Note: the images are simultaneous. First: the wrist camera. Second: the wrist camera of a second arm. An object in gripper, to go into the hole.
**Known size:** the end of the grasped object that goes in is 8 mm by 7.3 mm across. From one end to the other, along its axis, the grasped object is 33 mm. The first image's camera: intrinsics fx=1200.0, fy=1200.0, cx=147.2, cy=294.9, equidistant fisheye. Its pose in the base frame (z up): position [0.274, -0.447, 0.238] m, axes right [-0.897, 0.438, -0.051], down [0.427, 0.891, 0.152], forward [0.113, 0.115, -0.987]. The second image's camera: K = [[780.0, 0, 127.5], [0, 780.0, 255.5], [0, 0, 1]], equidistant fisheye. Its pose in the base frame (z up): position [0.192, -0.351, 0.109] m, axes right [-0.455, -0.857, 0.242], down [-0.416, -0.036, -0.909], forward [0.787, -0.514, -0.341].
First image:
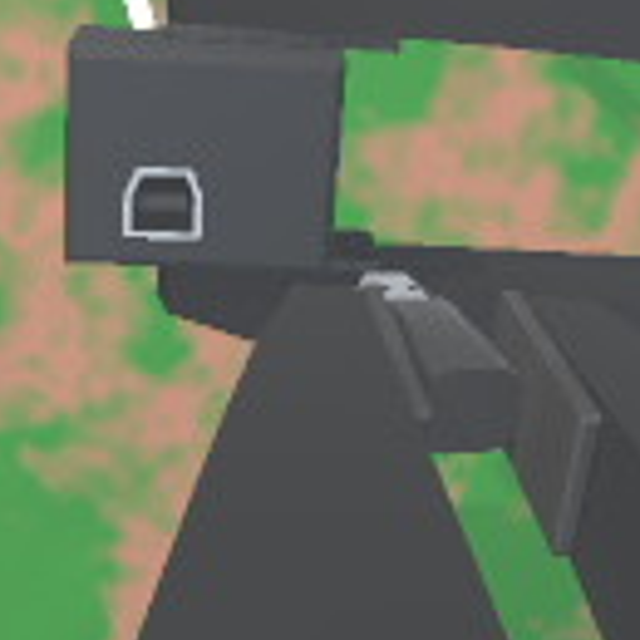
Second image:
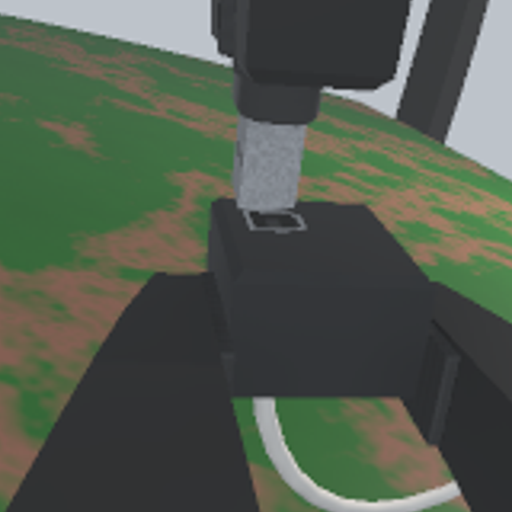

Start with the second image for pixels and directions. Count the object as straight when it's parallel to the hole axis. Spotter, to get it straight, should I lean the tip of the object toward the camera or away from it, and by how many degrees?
Toward the camera, 8°

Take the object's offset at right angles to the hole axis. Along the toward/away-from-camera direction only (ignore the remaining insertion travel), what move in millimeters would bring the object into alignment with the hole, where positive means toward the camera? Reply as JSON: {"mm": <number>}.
{"mm": -30}

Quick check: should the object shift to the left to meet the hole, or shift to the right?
It should shift to the right.

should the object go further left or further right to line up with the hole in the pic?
further right

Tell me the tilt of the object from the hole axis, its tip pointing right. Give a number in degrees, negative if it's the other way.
-2
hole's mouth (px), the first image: [163, 203]
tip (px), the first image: [382, 299]
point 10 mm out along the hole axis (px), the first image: [161, 225]
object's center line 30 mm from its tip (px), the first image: [460, 399]
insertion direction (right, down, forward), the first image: [0.04, -0.36, 0.93]
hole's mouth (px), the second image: [275, 220]
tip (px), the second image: [262, 197]
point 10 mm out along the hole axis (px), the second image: [280, 163]
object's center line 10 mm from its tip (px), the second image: [272, 123]
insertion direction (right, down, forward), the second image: [-0.03, 0.93, 0.37]
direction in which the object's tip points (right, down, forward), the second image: [-0.04, 0.87, 0.50]
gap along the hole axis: 13 mm
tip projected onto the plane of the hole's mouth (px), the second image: [253, 289]
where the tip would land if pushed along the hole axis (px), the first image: [369, 266]
